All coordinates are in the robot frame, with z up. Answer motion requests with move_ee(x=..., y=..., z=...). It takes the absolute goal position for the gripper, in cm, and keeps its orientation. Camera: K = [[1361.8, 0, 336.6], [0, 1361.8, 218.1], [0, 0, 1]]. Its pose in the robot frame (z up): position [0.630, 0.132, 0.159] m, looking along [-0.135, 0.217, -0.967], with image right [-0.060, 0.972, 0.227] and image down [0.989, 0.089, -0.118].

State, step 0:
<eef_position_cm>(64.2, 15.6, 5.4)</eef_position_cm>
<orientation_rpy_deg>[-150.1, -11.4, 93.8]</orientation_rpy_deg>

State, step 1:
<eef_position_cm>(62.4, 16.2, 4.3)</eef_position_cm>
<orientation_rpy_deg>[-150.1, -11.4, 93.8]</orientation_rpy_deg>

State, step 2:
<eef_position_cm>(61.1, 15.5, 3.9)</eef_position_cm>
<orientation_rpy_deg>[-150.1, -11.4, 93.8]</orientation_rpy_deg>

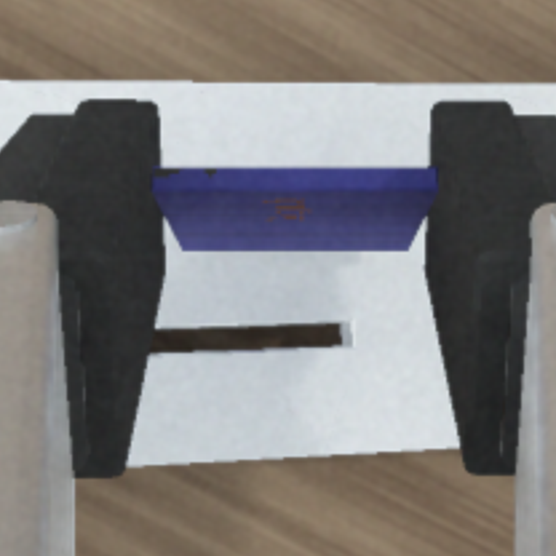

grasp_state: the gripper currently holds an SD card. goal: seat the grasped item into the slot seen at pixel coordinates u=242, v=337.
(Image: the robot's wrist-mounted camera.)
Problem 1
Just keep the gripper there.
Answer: move_ee(x=61.1, y=15.5, z=3.9)
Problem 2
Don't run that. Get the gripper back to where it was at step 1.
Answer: move_ee(x=62.4, y=16.2, z=4.3)
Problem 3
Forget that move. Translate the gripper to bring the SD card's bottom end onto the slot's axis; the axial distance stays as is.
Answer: move_ee(x=62.1, y=15.1, z=3.9)
